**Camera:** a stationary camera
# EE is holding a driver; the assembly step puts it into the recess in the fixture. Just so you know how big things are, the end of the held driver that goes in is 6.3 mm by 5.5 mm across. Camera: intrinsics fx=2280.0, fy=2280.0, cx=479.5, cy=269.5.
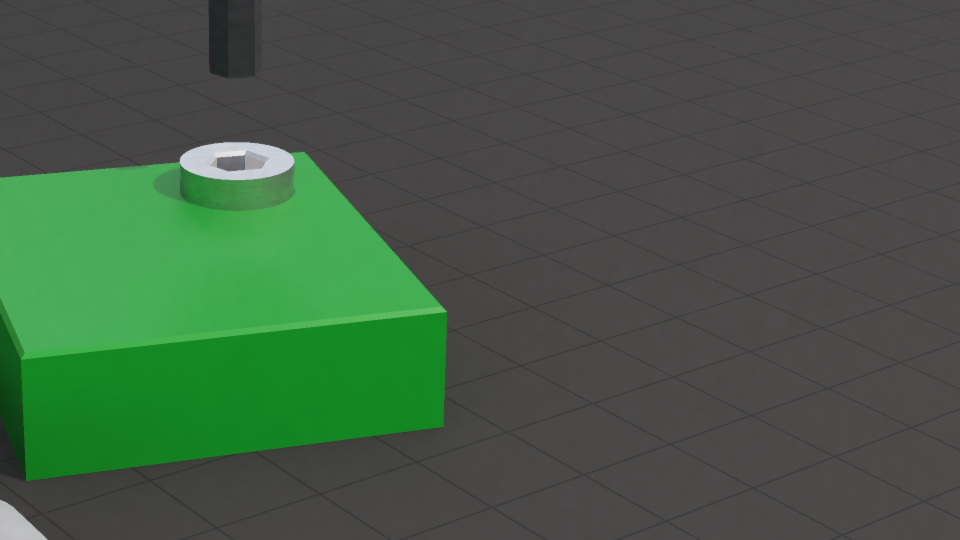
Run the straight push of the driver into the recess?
Yes. It's lined up and straight, so guide it straight in.
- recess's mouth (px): (237, 160)
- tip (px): (235, 72)
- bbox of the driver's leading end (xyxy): [210, 65, 260, 79]
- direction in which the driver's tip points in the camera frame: [-0.03, 0.93, 0.37]
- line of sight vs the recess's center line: 71 degrees
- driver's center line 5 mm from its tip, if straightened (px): (235, 31)
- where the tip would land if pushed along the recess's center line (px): (236, 160)
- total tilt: 0 degrees
